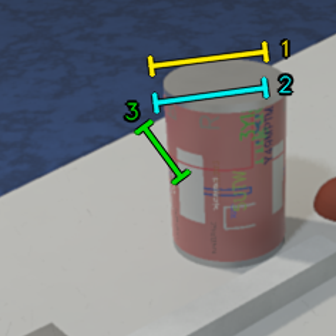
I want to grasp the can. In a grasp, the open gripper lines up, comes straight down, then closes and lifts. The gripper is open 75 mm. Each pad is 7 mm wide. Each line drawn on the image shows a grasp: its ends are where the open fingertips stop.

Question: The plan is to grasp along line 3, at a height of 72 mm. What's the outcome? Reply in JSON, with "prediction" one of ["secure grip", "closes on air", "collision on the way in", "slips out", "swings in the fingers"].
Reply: {"prediction": "slips out"}
